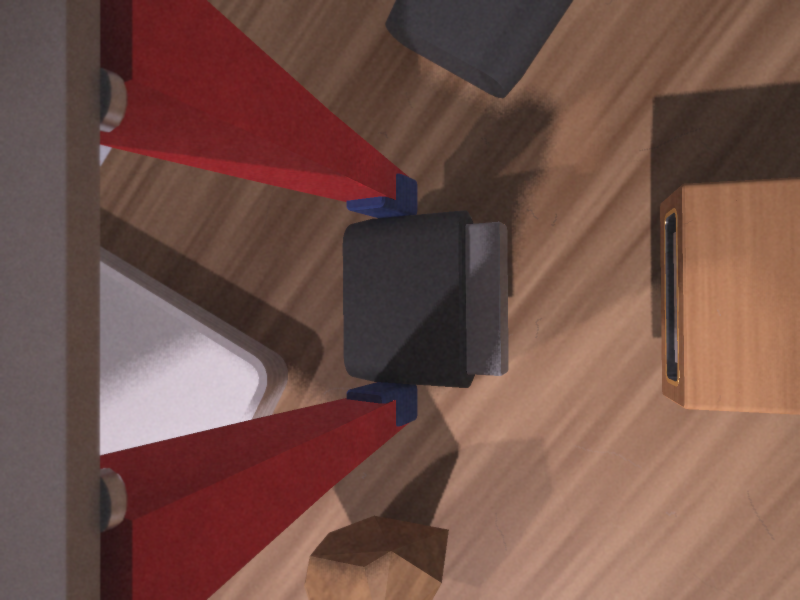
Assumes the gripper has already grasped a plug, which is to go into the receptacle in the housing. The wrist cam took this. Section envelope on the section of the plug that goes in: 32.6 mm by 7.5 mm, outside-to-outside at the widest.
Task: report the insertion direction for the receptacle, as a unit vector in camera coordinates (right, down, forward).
[0.97, 0.00, -0.26]
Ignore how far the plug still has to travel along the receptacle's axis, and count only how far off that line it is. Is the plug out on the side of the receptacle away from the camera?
No
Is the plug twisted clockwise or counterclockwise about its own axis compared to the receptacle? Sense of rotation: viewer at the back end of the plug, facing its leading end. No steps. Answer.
Clockwise
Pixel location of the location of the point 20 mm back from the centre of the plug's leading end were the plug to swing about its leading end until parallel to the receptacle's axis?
(414, 299)
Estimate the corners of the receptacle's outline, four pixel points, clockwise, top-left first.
(665, 218), (676, 211), (678, 382), (666, 377)
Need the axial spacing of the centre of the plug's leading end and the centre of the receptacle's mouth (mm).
32.8
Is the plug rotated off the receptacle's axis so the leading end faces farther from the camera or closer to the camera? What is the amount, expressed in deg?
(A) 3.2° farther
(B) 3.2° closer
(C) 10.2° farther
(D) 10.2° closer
D
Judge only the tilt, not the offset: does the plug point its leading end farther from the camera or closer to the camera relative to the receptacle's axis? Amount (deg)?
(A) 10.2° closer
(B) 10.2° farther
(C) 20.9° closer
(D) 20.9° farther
A
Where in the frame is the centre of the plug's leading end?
(504, 298)
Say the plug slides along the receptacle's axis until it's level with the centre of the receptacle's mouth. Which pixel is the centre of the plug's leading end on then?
(672, 298)
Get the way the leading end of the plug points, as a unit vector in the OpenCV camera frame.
[0.90, -0.01, -0.43]
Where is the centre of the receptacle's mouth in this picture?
(671, 297)
